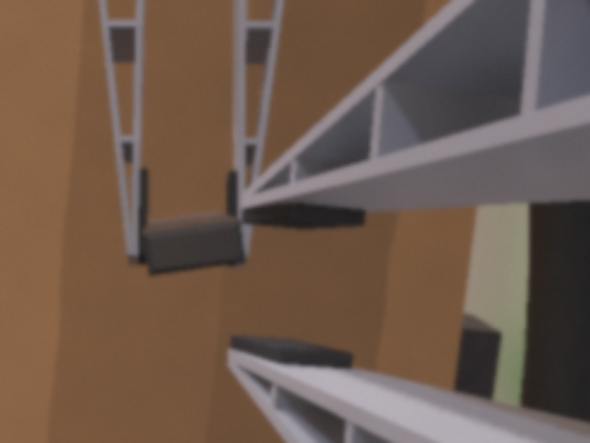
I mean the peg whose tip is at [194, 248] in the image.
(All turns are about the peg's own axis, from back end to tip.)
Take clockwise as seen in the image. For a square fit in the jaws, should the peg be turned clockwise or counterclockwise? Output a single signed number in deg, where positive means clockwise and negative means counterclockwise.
9
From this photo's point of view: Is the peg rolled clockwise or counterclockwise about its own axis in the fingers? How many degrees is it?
counterclockwise, 9°
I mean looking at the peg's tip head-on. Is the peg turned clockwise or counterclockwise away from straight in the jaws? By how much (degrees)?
counterclockwise, 9°
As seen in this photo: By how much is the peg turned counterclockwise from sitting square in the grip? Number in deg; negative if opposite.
9
